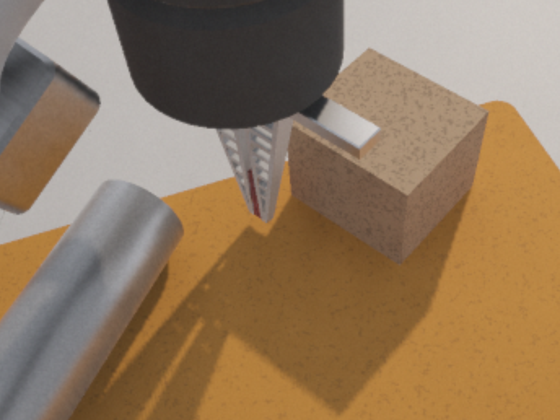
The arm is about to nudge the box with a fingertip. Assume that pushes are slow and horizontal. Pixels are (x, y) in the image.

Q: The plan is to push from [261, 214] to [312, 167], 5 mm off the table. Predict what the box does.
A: It slides, and turns clockwise by about 15° (seen from above).
